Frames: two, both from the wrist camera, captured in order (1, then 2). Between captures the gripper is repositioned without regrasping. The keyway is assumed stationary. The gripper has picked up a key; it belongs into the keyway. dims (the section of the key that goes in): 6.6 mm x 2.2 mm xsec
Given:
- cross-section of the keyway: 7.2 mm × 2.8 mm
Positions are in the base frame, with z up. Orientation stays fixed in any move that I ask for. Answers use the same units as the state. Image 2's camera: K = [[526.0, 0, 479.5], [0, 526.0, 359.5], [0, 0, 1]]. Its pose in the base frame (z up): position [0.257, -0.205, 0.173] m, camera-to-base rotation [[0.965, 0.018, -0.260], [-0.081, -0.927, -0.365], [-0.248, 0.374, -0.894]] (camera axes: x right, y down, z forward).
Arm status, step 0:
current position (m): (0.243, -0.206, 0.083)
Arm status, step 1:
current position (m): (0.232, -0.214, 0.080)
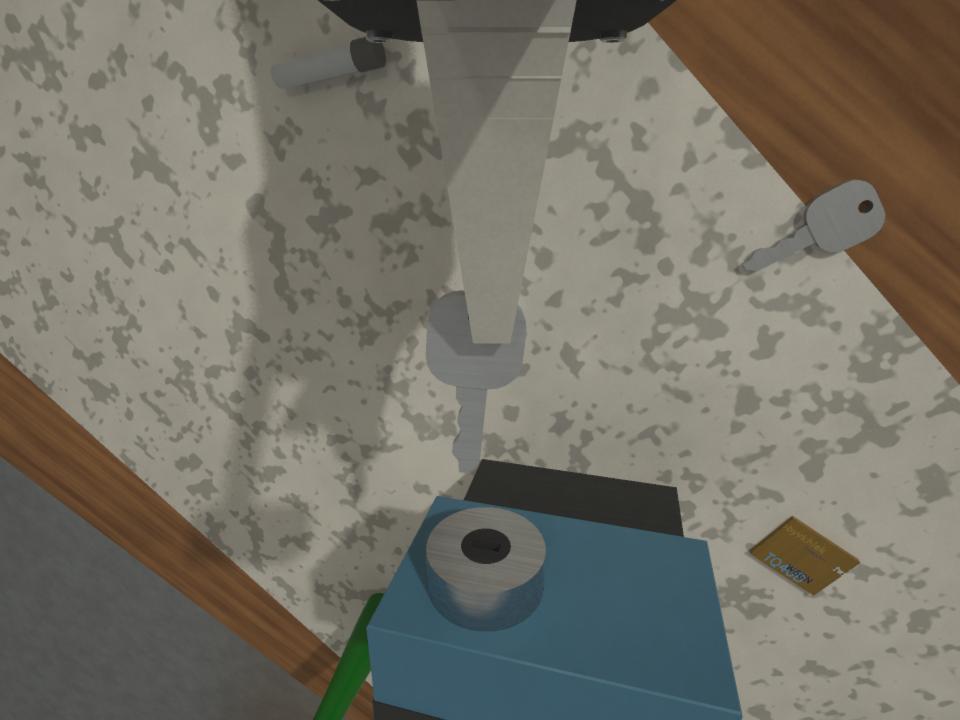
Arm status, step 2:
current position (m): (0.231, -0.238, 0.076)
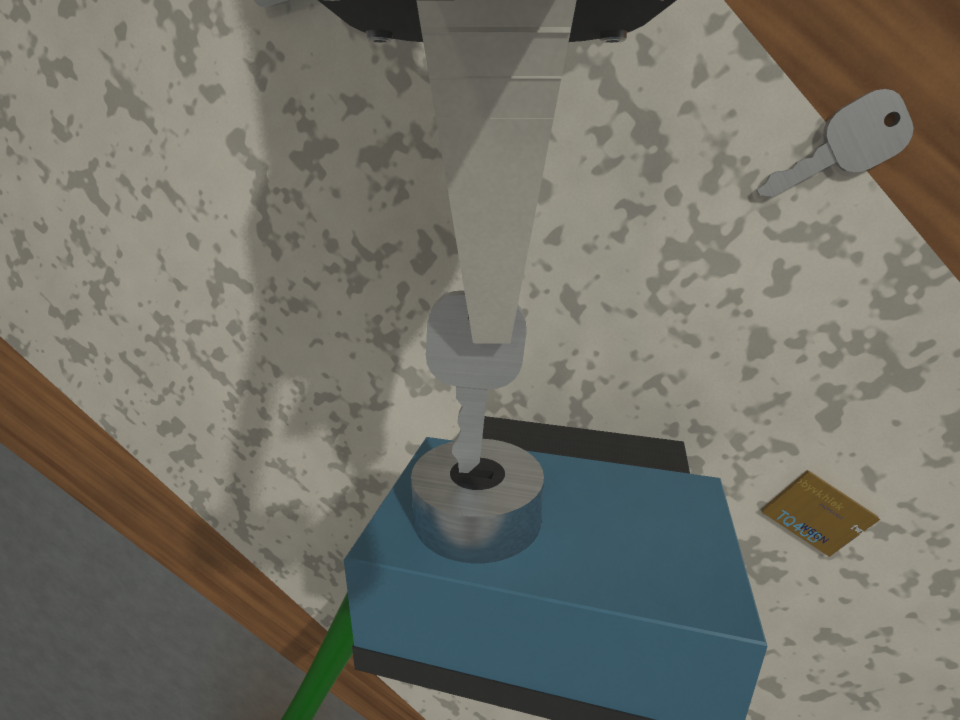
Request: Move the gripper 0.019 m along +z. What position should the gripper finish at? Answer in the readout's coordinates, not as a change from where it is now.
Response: (0.231, -0.238, 0.095)
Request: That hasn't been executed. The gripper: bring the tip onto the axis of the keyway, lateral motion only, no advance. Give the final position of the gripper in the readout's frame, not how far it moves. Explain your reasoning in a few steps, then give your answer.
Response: Now at (0.231, -0.238, 0.076)
Move by (0.003, 0.000, -0.002)
x: 0.231 + 0.003 = 0.234
y: -0.238 + 0.000 = -0.238
z: 0.076 - 0.002 = 0.074
So: (0.234, -0.238, 0.074)
